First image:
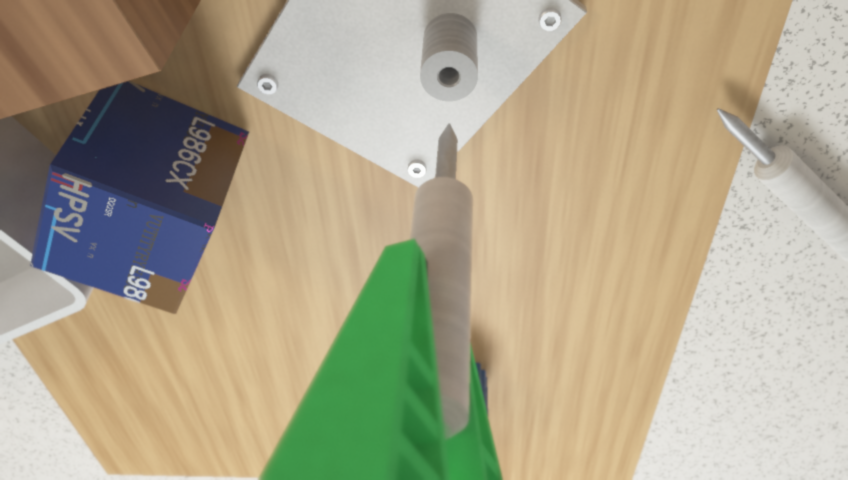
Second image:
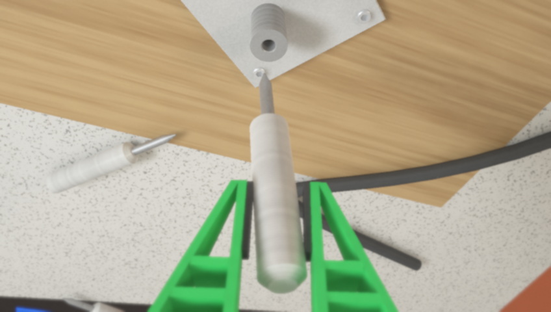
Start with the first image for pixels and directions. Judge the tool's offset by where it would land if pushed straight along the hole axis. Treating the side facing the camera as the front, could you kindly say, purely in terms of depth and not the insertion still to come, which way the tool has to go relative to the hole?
Toward the front
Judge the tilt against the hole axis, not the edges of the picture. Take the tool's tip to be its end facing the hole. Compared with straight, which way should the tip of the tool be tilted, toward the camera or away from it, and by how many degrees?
Toward the camera, 2°
